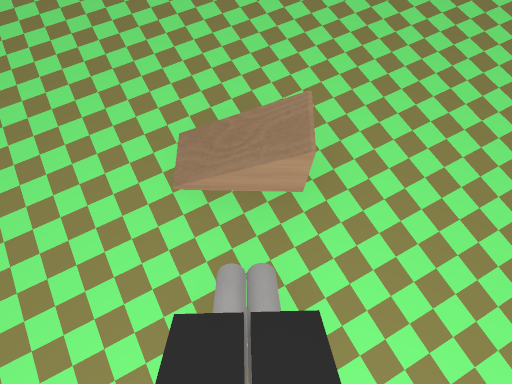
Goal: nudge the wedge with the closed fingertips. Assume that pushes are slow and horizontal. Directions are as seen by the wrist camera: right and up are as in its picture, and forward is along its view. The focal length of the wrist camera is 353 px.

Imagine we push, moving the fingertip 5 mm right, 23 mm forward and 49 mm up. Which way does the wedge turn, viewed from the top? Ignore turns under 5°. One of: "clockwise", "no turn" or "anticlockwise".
no turn

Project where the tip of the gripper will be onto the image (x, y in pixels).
(257, 168)

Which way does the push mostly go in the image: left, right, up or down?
up

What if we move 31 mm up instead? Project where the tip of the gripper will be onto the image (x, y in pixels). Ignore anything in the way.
(246, 206)
